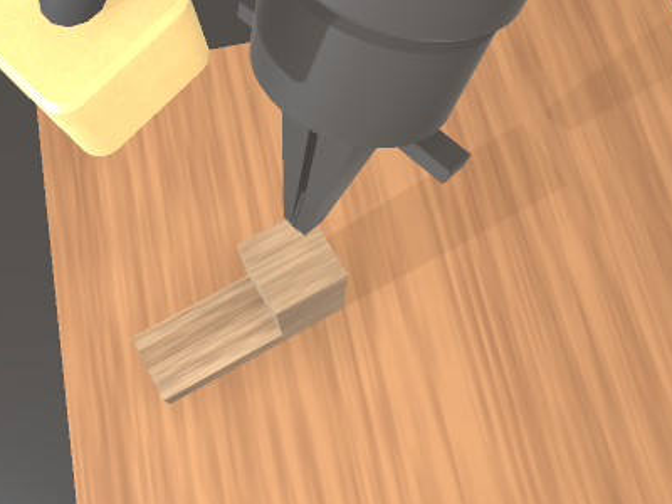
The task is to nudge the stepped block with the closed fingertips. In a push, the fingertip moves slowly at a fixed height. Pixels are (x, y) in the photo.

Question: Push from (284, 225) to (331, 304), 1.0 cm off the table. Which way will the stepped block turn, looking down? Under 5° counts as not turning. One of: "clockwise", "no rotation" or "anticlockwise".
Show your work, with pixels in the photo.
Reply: In the photo, it goes mostly down.
The center of mass is at (266, 299). Projected to the push's height, it's at (268, 306).
The push's line passes right of the center of mass.
Pushing down, right of the center of mass, turns it clockwise.
Answer: clockwise
